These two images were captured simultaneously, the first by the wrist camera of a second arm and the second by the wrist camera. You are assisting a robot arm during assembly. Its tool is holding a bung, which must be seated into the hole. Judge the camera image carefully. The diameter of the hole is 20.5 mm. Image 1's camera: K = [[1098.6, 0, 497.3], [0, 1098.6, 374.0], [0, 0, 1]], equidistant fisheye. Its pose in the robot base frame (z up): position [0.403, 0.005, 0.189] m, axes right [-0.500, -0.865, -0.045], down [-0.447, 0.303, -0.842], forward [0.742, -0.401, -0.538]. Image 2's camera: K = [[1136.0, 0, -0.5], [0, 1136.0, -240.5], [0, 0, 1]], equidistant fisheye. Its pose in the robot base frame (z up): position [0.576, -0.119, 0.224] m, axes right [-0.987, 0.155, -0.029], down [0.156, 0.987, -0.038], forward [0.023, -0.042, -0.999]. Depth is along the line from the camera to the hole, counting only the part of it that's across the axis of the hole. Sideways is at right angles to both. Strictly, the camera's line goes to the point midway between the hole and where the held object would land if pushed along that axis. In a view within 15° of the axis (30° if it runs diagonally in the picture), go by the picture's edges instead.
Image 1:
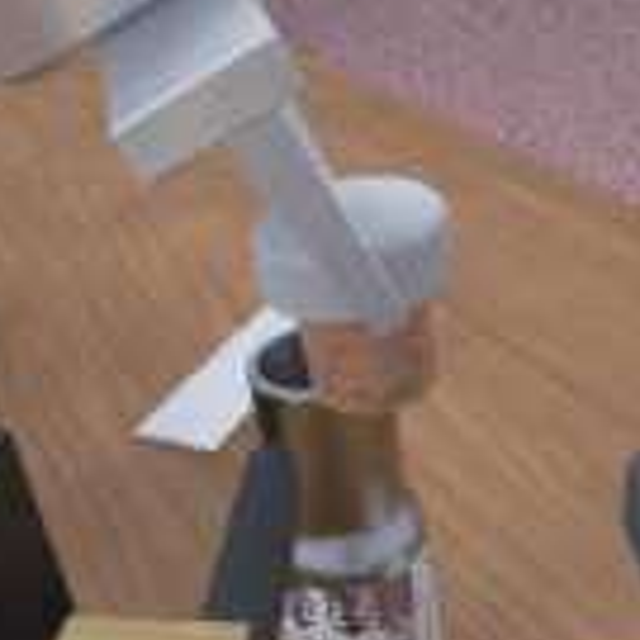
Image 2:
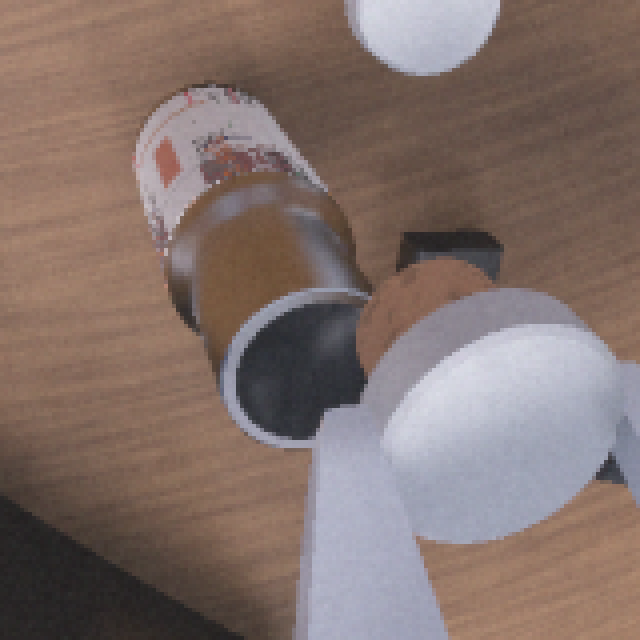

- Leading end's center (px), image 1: (374, 380)
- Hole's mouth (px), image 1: (317, 357)
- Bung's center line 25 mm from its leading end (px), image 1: (350, 234)
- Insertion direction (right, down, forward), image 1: [0.05, 0.84, 0.54]
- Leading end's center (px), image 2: (428, 326)
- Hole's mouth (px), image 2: (315, 372)
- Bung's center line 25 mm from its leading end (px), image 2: (497, 428)
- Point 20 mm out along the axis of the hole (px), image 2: (354, 453)
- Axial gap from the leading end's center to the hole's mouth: 1.8 mm
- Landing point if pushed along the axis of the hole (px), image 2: (423, 320)
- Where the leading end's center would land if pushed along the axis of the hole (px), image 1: (375, 390)

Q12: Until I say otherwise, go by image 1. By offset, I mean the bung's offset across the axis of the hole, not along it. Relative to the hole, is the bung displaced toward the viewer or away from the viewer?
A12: Toward the viewer

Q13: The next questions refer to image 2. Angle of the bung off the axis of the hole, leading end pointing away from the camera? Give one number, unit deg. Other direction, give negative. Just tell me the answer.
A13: -2

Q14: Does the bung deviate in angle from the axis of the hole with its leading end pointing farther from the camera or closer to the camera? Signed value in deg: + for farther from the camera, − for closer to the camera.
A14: -2
